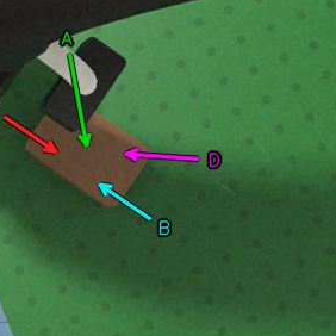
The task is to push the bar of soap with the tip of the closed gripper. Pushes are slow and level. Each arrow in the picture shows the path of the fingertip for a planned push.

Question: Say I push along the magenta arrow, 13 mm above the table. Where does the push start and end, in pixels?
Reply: From (197, 158) to (126, 154)

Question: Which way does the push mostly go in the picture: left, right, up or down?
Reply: left

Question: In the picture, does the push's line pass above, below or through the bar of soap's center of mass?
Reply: Through it

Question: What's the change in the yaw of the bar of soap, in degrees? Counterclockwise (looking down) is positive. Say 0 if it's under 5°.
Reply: 0
